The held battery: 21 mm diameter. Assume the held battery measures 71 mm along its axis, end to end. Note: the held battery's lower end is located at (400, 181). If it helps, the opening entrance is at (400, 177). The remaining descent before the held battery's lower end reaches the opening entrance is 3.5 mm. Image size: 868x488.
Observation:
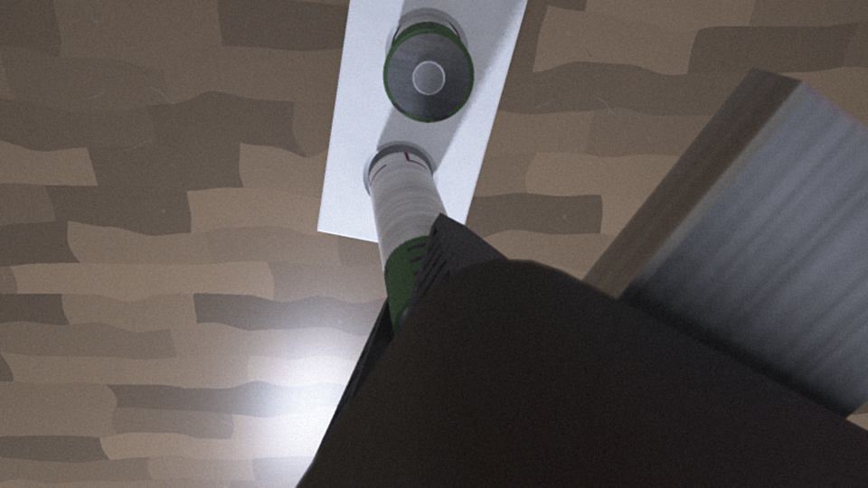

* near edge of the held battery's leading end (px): (403, 151)
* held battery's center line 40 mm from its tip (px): (419, 248)
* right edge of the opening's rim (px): (433, 181)
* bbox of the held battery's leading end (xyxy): [368, 151, 431, 208]
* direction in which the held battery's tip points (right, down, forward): [-0.18, -0.55, 0.81]
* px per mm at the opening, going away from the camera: 2.8
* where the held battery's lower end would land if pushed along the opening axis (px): (400, 177)
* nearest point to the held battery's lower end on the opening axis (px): (400, 181)
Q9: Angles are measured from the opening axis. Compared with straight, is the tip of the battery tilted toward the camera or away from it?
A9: The tip is tilted 6.3° toward the camera.
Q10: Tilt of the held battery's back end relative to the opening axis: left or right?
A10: right
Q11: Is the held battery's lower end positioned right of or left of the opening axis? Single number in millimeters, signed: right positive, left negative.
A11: -0.1
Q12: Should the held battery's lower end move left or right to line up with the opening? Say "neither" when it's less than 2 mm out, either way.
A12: neither
